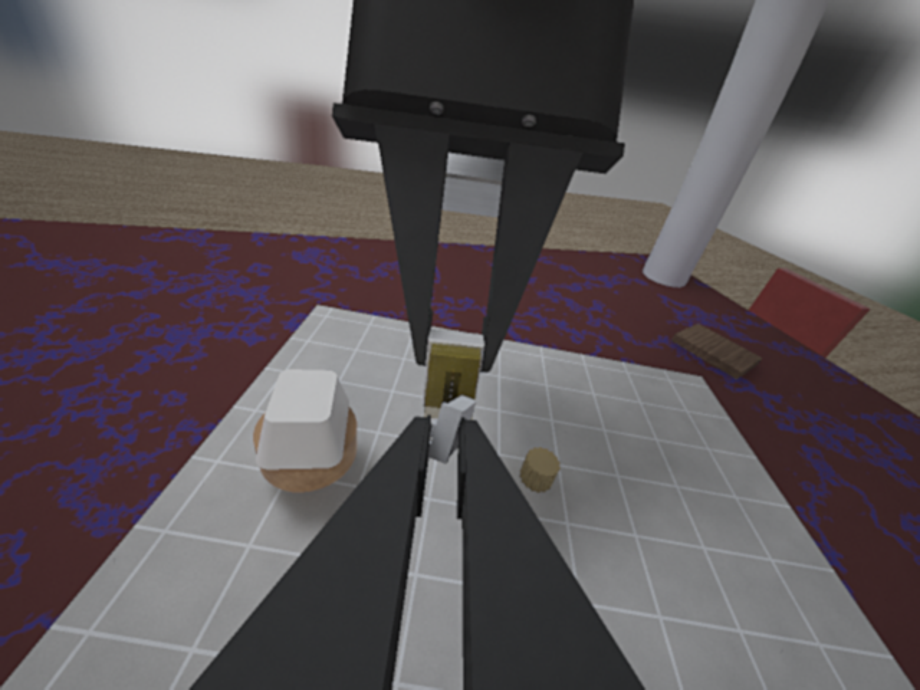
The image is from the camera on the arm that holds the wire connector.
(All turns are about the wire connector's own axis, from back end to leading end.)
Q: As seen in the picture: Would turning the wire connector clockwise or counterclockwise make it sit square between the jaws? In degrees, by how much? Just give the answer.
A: Counterclockwise, 13°
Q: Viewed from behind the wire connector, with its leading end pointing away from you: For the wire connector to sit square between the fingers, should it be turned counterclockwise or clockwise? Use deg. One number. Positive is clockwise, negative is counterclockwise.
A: -13
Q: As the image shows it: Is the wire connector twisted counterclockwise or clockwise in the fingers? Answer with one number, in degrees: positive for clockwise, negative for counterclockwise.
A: 13
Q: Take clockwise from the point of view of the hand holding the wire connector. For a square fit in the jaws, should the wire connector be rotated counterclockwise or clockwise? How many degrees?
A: Counterclockwise, 13°
